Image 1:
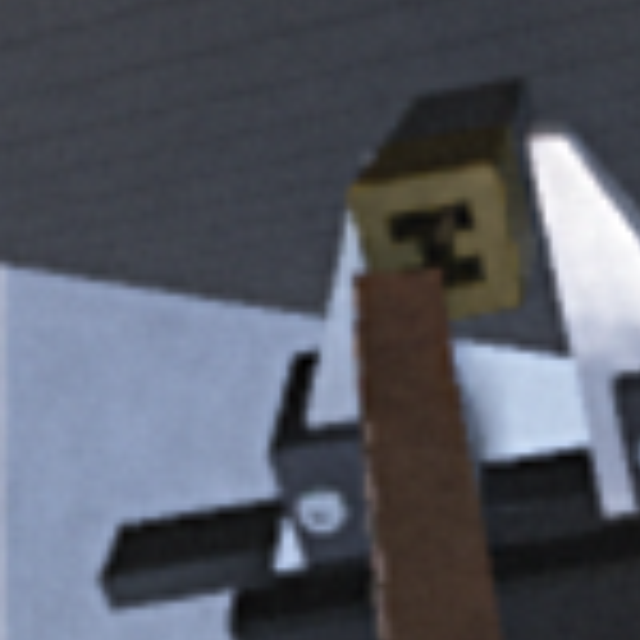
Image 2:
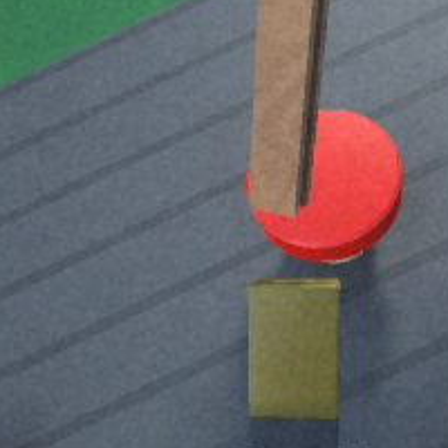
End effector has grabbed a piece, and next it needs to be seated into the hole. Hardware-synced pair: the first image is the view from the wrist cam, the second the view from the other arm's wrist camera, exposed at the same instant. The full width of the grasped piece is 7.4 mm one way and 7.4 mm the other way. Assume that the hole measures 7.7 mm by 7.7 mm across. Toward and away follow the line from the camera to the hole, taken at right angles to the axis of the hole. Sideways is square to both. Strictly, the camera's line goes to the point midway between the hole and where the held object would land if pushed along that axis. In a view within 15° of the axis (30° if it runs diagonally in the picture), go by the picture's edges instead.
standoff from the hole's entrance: 12.0 mm
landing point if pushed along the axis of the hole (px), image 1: [412, 270]
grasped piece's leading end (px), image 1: [395, 306]
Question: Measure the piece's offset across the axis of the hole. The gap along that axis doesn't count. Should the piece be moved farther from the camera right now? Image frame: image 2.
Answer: Yes
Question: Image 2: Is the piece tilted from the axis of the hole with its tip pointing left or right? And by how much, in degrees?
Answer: 4° left
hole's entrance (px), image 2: [297, 281]
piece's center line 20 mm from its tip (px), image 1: [415, 460]
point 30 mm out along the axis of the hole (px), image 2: [297, 89]
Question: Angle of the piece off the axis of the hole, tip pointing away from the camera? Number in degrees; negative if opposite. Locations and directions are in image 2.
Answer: 22
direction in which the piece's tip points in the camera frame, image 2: [-0.12, 0.87, 0.49]
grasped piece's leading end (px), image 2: [279, 205]
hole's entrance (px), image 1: [436, 249]
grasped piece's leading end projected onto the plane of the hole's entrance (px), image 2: [280, 281]
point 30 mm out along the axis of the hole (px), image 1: [394, 347]
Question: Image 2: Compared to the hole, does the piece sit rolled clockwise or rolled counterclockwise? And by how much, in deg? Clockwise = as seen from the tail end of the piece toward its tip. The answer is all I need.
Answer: 14° clockwise
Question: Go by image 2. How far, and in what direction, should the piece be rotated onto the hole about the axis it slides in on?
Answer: 14 degrees counterclockwise
